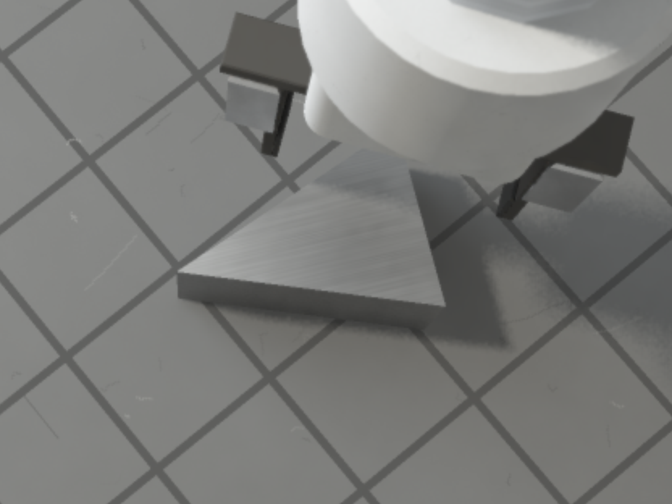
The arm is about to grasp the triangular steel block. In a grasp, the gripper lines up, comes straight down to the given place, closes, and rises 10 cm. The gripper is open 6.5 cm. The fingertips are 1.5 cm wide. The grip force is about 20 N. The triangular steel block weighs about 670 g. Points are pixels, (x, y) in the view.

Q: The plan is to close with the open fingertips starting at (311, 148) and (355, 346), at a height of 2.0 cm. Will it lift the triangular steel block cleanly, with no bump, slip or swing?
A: Yes
